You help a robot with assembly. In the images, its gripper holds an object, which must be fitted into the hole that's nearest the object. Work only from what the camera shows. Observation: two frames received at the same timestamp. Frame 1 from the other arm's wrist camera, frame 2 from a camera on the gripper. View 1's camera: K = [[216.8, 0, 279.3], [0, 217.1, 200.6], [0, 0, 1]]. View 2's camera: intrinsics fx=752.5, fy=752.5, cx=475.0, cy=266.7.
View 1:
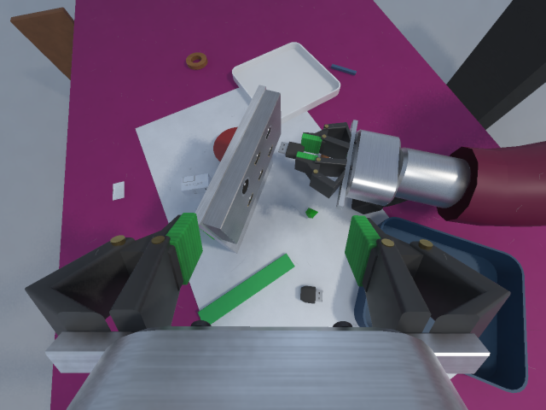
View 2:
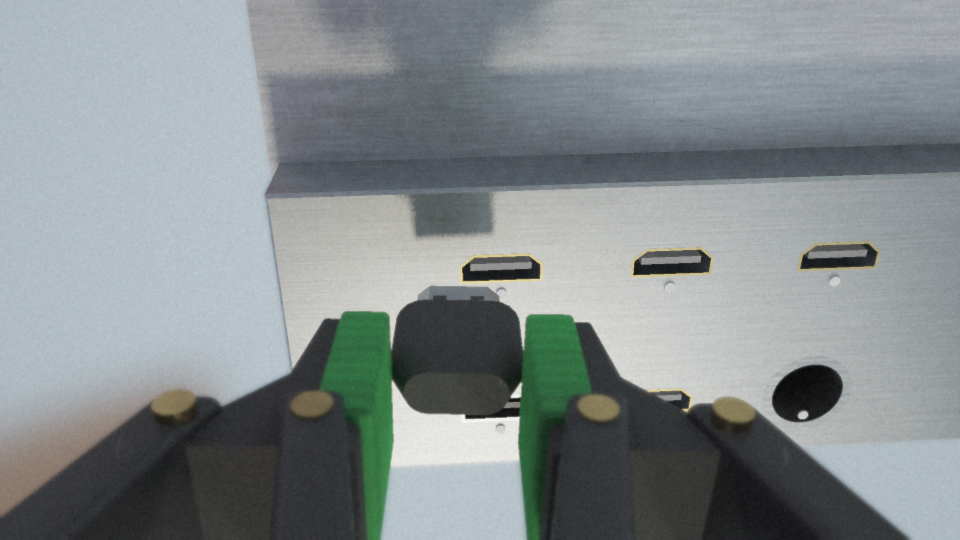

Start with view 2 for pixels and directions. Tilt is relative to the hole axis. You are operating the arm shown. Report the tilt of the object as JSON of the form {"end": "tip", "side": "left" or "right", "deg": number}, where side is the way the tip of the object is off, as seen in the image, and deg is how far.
{"end": "tip", "side": "right", "deg": 3}
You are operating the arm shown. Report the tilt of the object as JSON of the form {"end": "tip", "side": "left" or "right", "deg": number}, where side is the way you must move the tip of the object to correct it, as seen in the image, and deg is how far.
{"end": "tip", "side": "left", "deg": 3}
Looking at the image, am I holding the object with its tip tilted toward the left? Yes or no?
No
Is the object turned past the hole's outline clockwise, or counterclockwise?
clockwise
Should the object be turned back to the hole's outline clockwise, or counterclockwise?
counterclockwise
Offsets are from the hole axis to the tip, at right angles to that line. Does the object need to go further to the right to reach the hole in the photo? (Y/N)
Y
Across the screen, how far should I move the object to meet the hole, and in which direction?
8.2 mm to the right
